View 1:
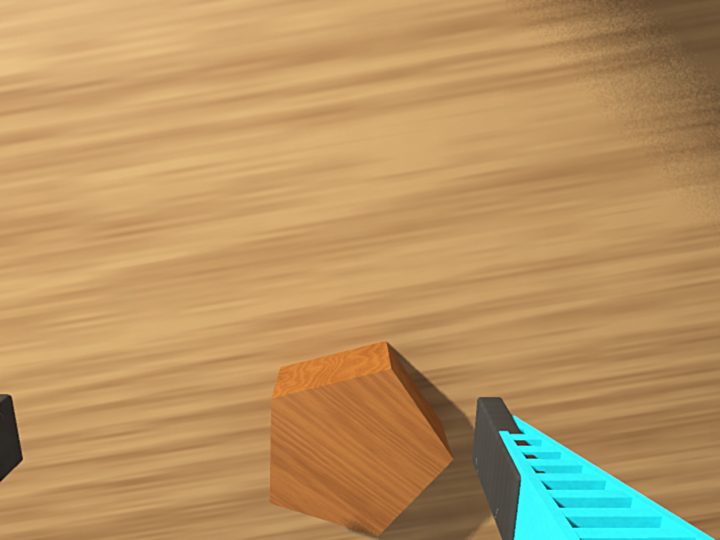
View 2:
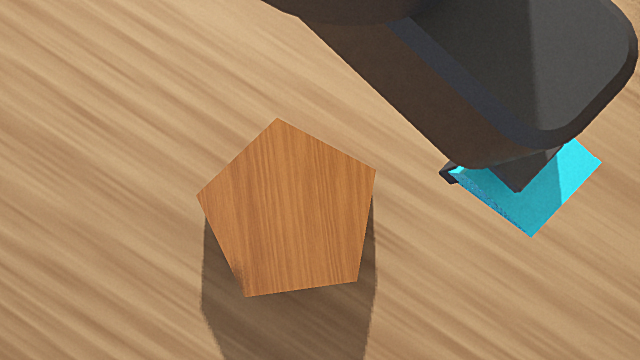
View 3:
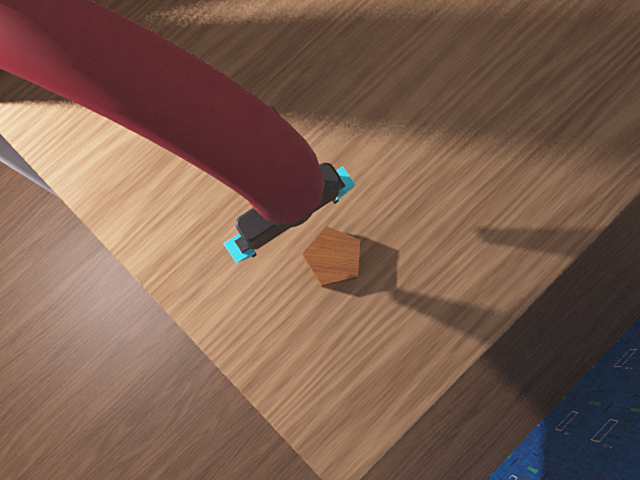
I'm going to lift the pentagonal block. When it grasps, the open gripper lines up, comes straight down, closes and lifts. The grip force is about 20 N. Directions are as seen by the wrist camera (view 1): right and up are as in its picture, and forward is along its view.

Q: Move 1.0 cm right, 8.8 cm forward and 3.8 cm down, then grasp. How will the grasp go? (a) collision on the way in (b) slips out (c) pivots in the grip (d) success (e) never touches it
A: d

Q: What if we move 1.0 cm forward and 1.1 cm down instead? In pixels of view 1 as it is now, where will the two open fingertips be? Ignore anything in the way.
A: [47, 459] and [464, 460]

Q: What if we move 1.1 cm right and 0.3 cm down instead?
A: [67, 439] and [521, 441]

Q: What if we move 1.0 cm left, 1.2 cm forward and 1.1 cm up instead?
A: [12, 366] and [424, 369]
